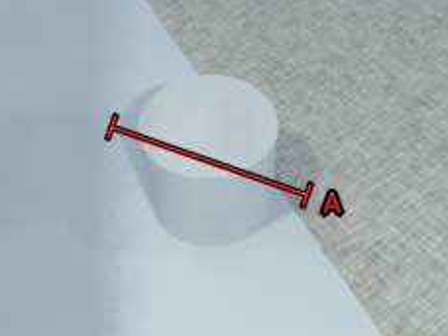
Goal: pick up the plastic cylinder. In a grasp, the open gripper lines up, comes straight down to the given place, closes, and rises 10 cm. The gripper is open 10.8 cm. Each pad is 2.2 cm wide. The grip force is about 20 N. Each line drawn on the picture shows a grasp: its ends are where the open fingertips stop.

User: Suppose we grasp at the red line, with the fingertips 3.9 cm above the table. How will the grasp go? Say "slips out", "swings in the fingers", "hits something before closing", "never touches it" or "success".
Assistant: success
